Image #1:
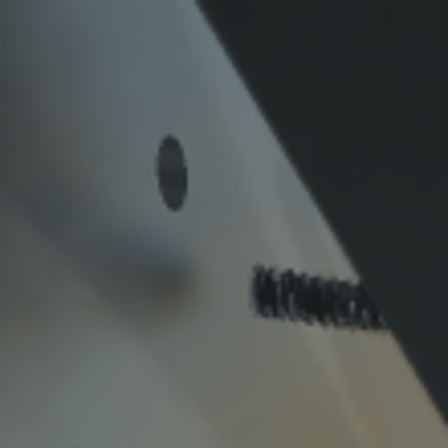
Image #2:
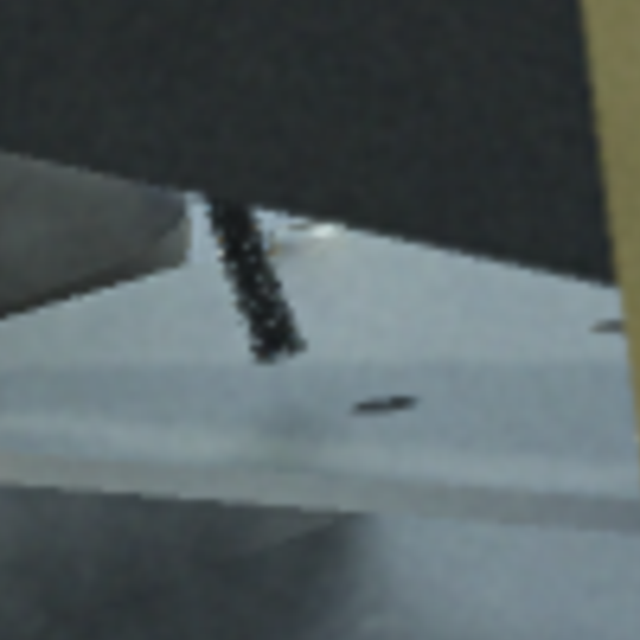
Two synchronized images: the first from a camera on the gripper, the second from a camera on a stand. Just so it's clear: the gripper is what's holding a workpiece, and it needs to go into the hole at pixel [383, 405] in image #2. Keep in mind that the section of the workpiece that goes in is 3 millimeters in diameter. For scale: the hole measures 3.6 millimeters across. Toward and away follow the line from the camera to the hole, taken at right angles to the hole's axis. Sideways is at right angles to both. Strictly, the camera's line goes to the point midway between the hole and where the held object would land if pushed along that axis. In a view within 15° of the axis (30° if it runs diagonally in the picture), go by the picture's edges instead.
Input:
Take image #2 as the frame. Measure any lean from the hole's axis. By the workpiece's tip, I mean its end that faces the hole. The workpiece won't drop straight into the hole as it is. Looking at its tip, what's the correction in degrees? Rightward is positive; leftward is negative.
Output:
-11°
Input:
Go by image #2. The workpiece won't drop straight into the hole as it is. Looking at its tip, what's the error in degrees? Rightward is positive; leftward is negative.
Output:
+11°
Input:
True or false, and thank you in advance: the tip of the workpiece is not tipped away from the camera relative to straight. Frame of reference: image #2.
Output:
True
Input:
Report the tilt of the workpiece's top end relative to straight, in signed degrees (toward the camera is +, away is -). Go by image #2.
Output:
-3°
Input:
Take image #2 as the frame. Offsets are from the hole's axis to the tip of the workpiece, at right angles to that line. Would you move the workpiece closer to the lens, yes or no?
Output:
Yes
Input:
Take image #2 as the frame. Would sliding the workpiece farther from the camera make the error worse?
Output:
Yes
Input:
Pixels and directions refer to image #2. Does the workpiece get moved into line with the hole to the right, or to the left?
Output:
right
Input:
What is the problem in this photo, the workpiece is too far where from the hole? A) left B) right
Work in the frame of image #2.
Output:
A
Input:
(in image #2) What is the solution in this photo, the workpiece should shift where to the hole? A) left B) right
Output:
B
